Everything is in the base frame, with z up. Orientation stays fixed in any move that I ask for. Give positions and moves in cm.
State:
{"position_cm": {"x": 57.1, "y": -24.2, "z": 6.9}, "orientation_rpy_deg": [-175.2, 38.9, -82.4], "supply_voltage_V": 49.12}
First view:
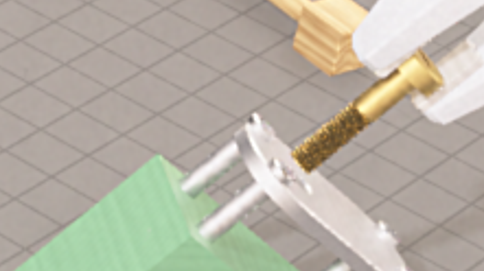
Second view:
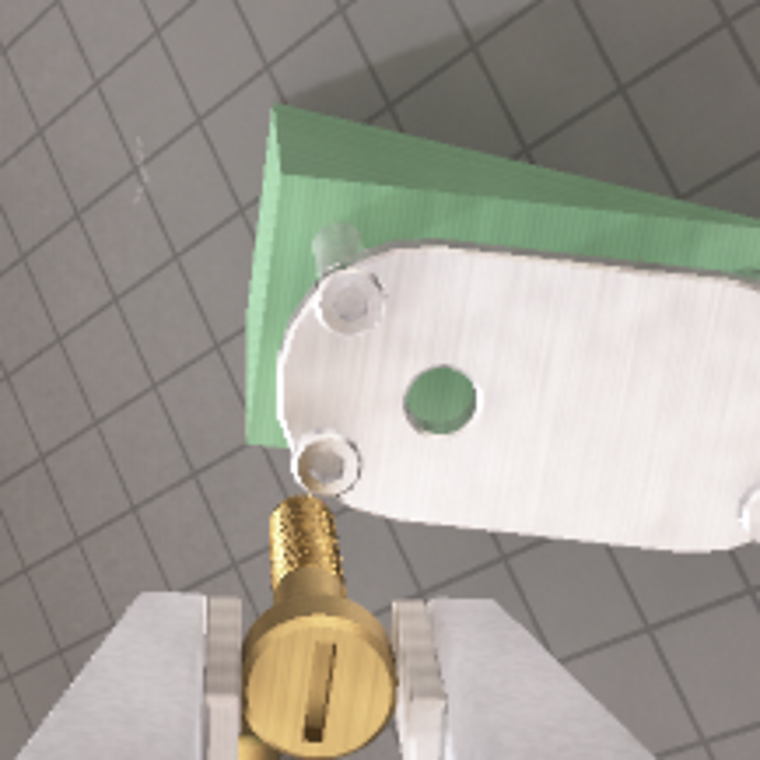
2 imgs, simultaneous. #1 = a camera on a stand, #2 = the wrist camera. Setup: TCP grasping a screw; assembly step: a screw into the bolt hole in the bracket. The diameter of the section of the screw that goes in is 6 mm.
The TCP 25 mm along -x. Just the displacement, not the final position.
{"x": -2.5, "y": 0.0, "z": 0.0}
